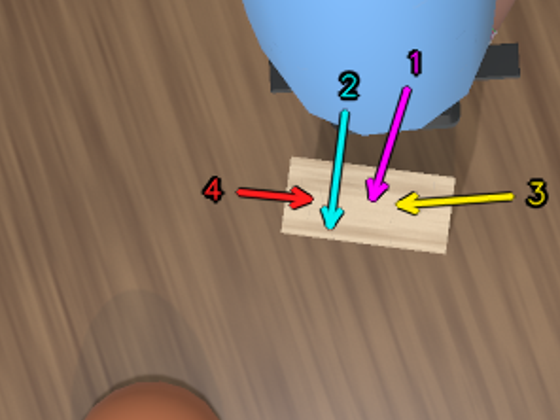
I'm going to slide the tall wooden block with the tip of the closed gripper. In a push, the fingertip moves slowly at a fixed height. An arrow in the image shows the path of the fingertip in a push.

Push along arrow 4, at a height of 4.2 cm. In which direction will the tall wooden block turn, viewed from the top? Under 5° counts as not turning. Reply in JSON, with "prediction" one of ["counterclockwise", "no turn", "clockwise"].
{"prediction": "no turn"}
